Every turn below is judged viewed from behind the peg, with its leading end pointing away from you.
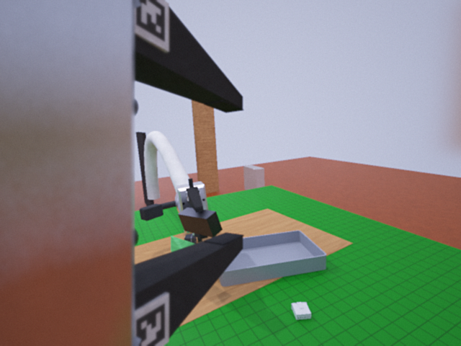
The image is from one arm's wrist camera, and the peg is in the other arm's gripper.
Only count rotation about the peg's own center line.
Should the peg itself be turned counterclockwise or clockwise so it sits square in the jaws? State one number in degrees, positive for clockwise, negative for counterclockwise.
-14
